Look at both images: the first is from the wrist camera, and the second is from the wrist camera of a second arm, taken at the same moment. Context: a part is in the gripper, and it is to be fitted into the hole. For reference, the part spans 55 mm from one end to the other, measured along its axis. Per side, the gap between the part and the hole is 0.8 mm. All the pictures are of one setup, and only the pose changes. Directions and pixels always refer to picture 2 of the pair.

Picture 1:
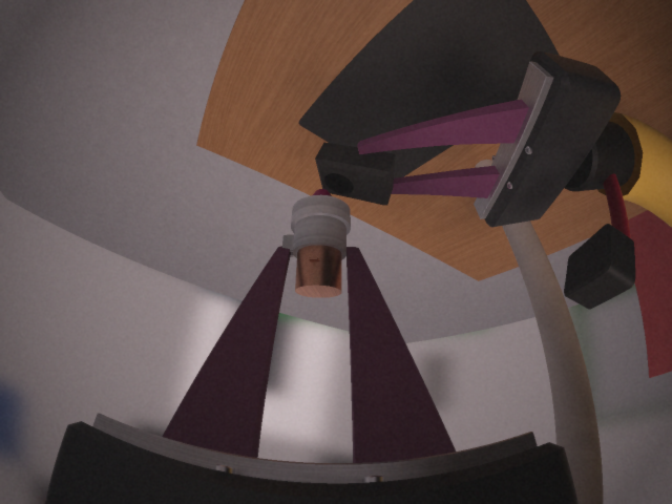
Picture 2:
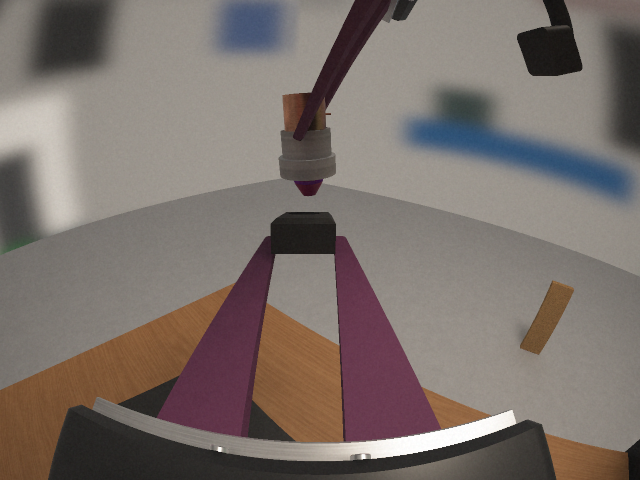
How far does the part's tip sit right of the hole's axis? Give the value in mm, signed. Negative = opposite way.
3
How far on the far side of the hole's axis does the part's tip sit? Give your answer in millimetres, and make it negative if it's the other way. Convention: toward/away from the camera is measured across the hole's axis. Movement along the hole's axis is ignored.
6

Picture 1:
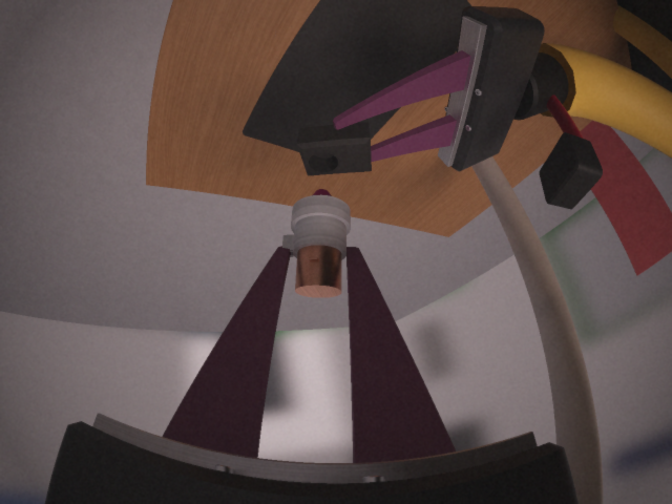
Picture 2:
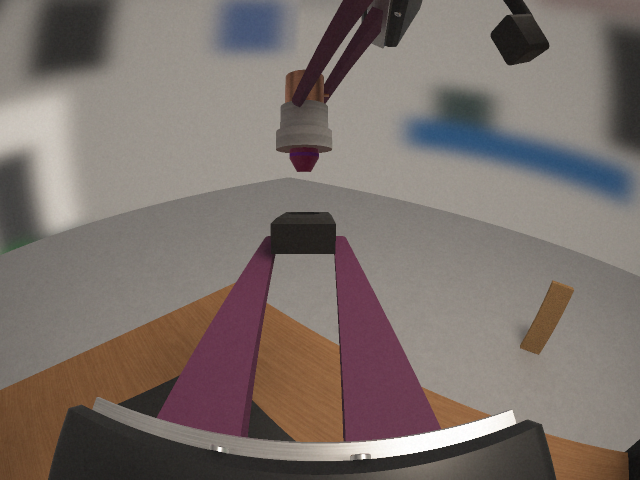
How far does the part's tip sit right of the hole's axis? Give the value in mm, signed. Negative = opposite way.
0
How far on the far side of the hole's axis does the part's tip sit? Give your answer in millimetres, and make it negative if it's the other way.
0

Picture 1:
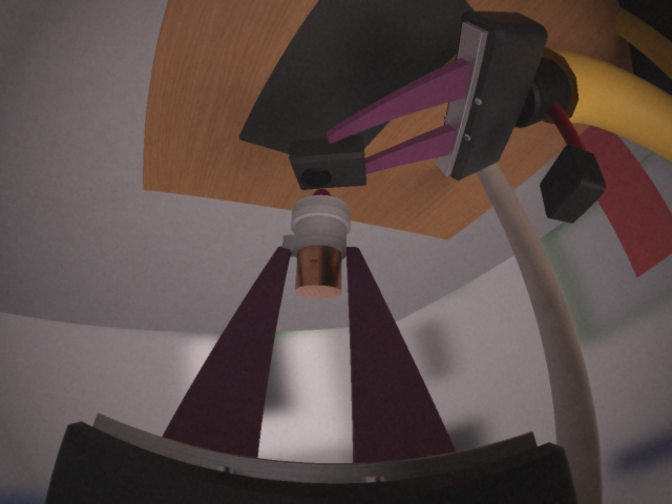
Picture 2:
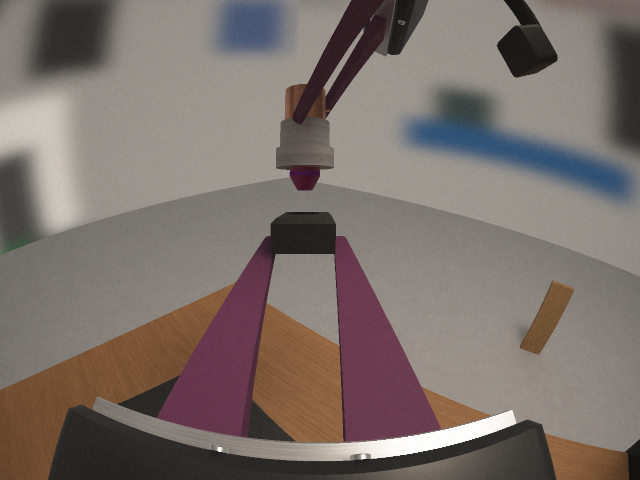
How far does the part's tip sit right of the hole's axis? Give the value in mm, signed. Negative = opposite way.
0
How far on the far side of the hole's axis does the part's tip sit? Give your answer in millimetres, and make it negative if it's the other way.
-4

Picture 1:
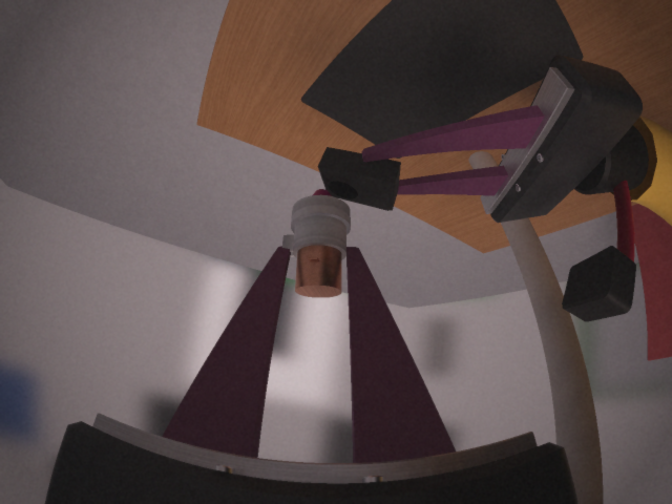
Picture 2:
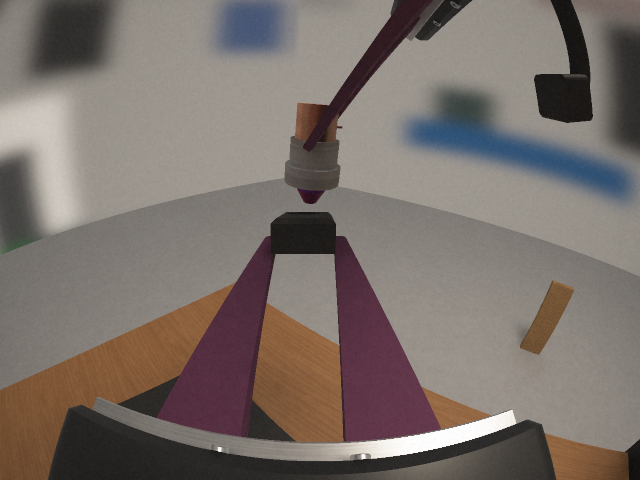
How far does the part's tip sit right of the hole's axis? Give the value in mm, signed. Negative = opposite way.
3
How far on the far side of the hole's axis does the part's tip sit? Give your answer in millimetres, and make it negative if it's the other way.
9

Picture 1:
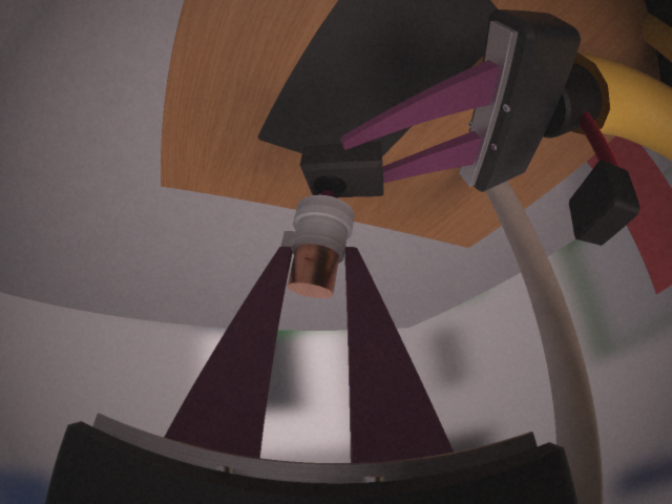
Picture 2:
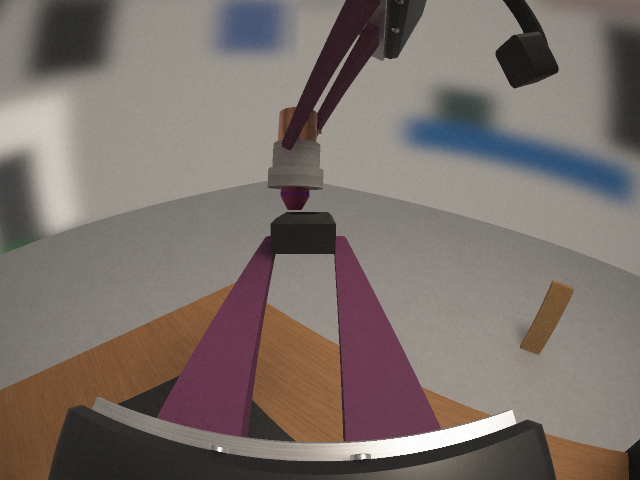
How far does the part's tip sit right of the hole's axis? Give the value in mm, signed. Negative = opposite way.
-5
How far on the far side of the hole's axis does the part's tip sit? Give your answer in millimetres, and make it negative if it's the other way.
2

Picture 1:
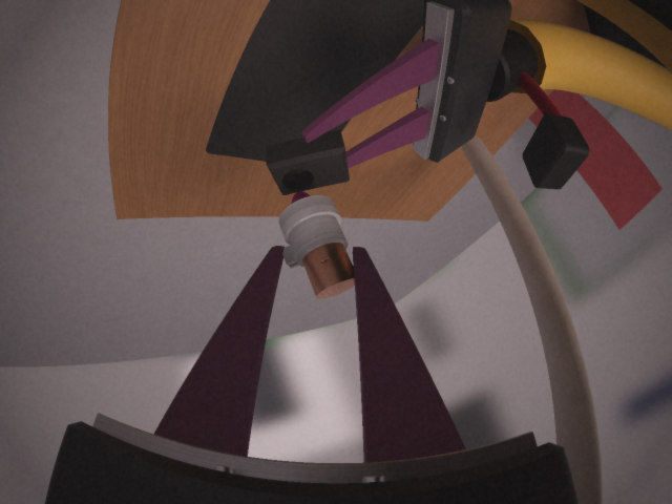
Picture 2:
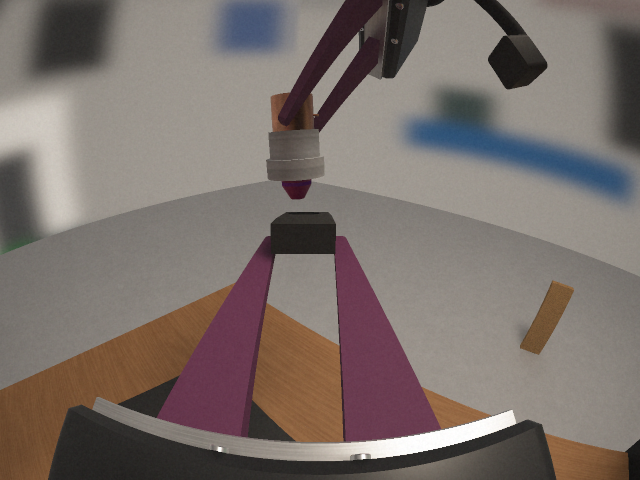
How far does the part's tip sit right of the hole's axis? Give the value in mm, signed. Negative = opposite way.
-3
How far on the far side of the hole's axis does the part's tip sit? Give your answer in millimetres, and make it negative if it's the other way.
1
